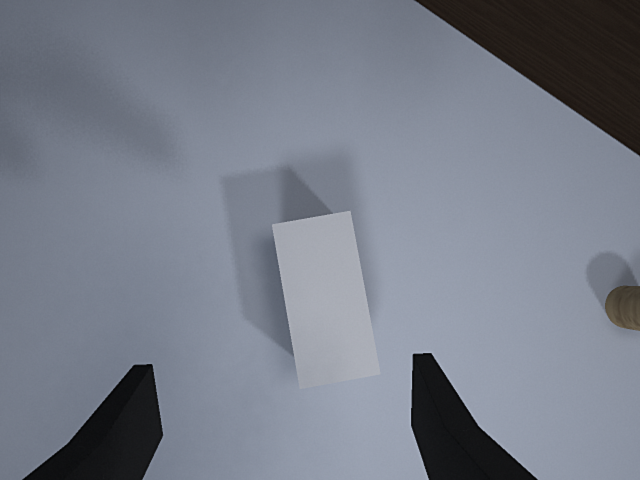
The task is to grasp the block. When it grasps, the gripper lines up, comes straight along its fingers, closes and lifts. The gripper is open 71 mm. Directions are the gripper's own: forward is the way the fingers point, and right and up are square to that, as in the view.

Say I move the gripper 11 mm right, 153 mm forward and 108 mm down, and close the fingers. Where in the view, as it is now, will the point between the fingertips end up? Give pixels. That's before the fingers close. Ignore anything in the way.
(322, 395)

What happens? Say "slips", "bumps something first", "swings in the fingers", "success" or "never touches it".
never touches it

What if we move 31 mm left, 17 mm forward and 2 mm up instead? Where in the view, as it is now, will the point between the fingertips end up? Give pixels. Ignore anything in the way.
(190, 359)

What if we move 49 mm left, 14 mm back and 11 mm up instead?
(77, 400)
